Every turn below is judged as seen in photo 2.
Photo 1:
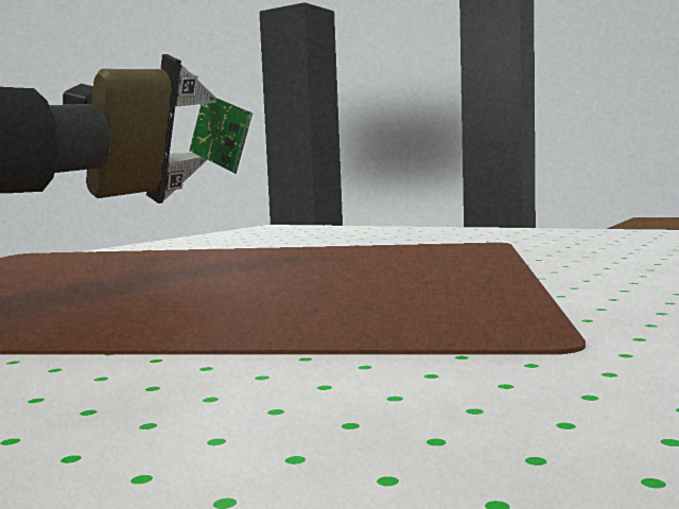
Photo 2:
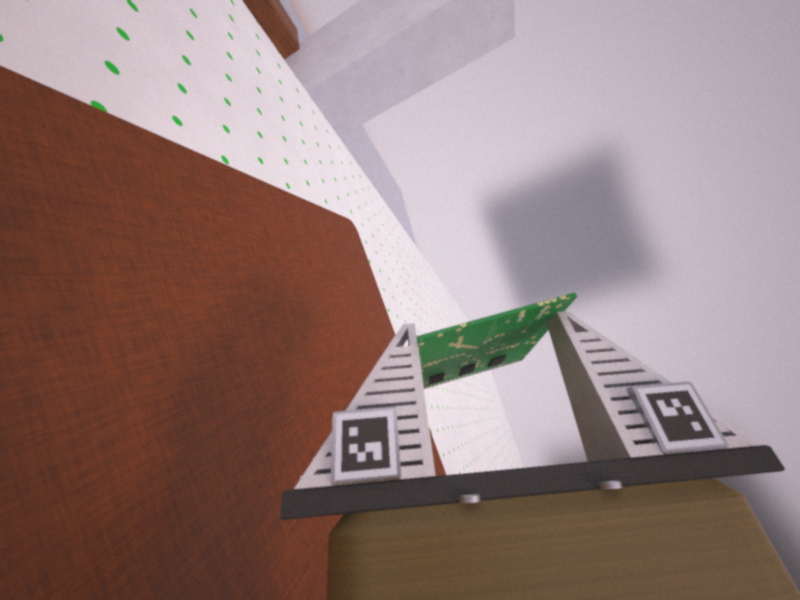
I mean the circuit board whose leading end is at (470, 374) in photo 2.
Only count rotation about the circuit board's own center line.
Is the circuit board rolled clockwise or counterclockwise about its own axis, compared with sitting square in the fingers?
counterclockwise
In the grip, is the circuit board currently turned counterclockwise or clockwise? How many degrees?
11 degrees counterclockwise
